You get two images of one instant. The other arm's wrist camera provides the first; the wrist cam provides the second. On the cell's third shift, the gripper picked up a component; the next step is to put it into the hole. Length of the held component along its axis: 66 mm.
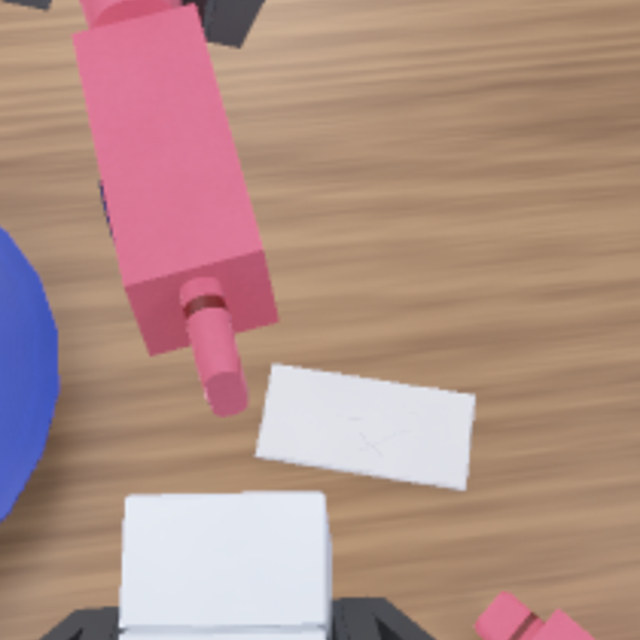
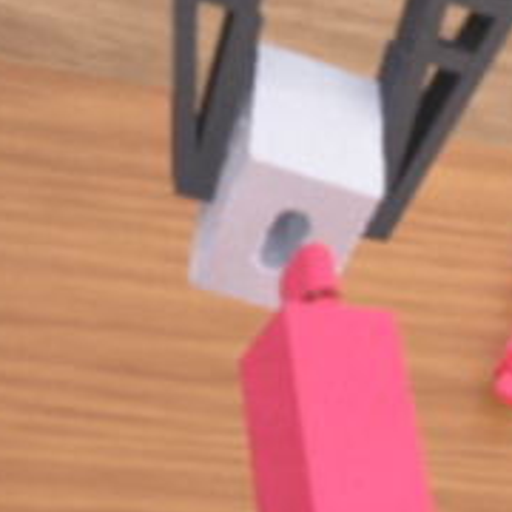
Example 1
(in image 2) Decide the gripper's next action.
Swing the component's rear end 10° left and 16° toward the camera, pivoting on its tip. Move the component 2.4 mm left and 5.7 mm away from the camera. Then push it straight in.
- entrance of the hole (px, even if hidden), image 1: (236, 518)
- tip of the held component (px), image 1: (226, 394)
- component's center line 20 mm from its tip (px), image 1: (183, 215)
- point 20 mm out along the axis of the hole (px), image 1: (239, 305)
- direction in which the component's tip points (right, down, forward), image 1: [0.25, 0.77, -0.59]
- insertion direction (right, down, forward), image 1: [0.01, 0.91, -0.42]
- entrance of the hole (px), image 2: (283, 242)
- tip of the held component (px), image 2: (303, 262)
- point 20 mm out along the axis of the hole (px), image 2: (276, 363)
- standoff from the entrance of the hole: 9.6 mm
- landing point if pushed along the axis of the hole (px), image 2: (305, 207)
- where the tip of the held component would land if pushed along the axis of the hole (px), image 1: (224, 504)
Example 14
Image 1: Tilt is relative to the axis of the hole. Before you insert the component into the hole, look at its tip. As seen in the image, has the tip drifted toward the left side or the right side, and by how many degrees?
The right side, 13 degrees
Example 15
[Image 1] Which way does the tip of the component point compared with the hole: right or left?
Right
